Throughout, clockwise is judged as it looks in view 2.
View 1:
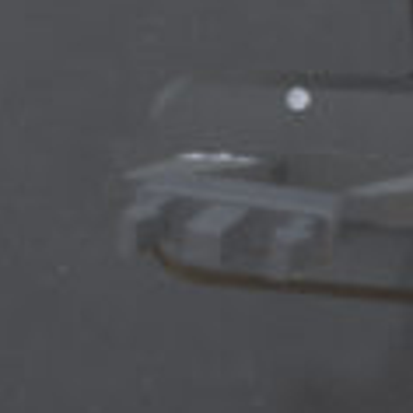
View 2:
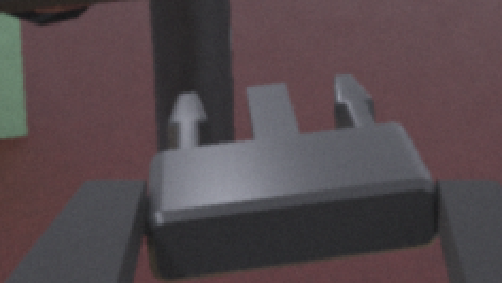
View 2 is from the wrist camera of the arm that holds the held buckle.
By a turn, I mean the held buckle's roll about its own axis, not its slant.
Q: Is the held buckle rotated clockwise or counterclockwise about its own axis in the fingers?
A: counterclockwise
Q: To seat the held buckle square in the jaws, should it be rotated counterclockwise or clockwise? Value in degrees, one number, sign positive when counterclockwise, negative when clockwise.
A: -5
